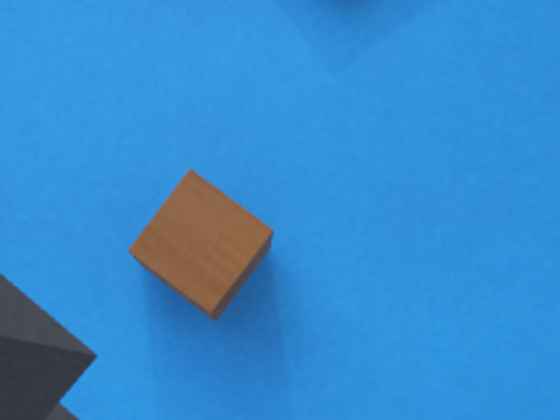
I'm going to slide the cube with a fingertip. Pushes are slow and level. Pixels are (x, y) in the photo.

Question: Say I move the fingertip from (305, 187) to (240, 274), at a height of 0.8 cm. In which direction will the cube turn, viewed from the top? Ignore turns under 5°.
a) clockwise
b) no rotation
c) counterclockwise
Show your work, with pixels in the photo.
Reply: In the photo, it goes mostly down.
The center of mass is at (203, 249).
The push's line passes right of the center of mass.
Pushing down, right of the center of mass, turns it clockwise.
Answer: a
